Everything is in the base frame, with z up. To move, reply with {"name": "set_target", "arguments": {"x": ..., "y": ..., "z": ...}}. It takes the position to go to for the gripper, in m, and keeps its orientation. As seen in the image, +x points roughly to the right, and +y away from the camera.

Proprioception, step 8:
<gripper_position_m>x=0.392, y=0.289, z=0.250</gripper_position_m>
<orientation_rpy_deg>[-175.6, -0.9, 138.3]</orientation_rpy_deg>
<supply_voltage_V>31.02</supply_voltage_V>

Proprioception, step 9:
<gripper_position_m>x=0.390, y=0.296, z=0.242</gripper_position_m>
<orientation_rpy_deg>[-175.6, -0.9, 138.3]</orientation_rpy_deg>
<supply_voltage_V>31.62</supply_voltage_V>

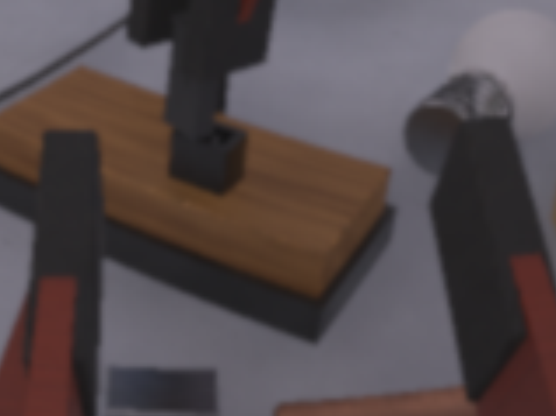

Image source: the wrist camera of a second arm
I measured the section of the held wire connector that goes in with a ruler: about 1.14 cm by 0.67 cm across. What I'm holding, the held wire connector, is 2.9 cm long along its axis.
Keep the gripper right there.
{"name": "set_target", "arguments": {"x": 0.390, "y": 0.296, "z": 0.242}}

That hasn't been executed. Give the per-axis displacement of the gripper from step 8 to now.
x=-0.002, y=0.007, z=-0.008
